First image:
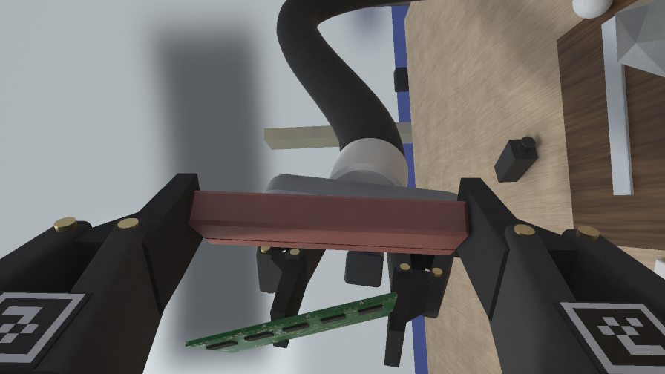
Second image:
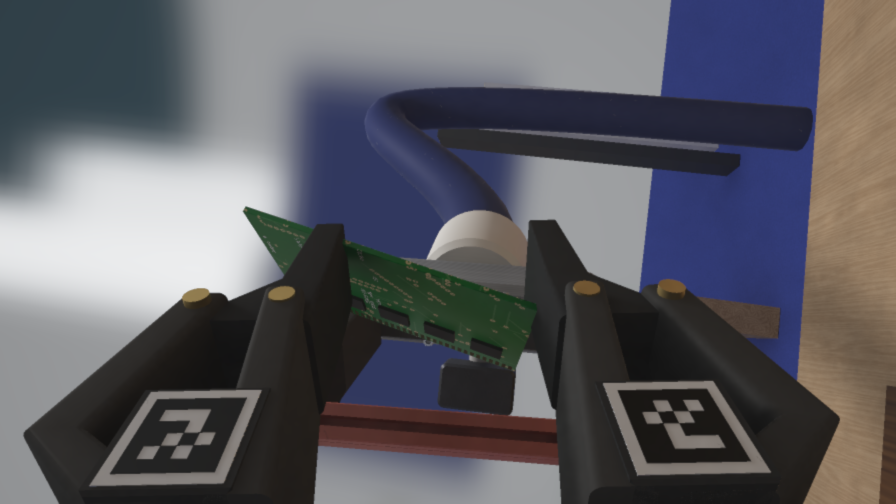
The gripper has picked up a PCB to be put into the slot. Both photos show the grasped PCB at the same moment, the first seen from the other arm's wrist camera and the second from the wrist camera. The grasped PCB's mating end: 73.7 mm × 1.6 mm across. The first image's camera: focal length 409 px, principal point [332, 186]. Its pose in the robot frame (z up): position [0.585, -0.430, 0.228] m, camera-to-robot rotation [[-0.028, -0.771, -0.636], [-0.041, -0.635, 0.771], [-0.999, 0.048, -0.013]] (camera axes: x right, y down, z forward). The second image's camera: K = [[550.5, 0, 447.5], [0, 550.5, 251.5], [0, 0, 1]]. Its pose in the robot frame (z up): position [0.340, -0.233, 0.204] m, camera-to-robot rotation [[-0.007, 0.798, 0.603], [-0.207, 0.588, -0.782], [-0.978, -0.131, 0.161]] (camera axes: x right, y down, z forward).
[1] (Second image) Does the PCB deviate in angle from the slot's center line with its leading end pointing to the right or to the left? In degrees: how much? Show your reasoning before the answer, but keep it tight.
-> Leading end at [402, 328]
50 mm back along its center line: [385, 258]
If it were straight, that would be at [372, 261]
The difference has a component of 12.4 px to the right
At about 4.3 px/mm, that's 12.4 / 4.3 = 2.9 mm
Its tail end leans asin(2.9 / 50) = 3° that way, so its leading end points to the left
Answer: Left, 3°
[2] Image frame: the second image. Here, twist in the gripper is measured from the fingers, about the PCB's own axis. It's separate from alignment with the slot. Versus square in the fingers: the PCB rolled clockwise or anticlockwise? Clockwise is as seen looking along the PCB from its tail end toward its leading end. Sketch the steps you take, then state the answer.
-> Across its leading end, its midline runs from [301, 292] to [510, 367]
Square in the fingers, that would run from [289, 330] to [515, 326]
So it's rolled about 21° clockwise
Answer: Clockwise
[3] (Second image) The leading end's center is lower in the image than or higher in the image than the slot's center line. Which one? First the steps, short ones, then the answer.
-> Leading end at [402, 328], slot at [432, 428]
Gap along the axis ≈ 6.6 mm
Pushed straight in, it lands at [405, 334]
Its miss has a component of 93.8 px toward the top of the picture
Scale that way ≈ 3.22 px/mm
Offset = 93.8 / 3.22 = 29.1 mm
Answer: Higher
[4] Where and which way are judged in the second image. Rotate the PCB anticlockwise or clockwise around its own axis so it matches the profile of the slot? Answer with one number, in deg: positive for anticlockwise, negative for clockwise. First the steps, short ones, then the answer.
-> Across its leading end, its midline runs from [301, 292] to [510, 367]
Matched to the slot, that would run from [291, 319] to [515, 337]
So it's rolled about 16° clockwise
Answer: 16
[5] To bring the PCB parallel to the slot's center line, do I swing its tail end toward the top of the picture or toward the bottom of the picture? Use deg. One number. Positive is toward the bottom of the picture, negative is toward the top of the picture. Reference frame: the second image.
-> 1
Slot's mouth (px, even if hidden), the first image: [329, 234]
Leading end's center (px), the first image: [291, 318]
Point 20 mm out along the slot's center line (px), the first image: [331, 248]
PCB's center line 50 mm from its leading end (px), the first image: [311, 332]
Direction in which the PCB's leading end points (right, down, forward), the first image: [-0.09, -0.41, -0.91]
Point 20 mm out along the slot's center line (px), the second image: [426, 417]
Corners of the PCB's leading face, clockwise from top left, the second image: [302, 290], [511, 365], [509, 369], [300, 294]
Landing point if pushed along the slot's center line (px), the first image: [288, 317]
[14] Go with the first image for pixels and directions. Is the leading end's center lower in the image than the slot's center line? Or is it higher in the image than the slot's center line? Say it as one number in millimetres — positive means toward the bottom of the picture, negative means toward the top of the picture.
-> 27.5
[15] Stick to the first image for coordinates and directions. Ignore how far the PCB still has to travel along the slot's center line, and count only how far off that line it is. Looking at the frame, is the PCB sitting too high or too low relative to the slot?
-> Too low
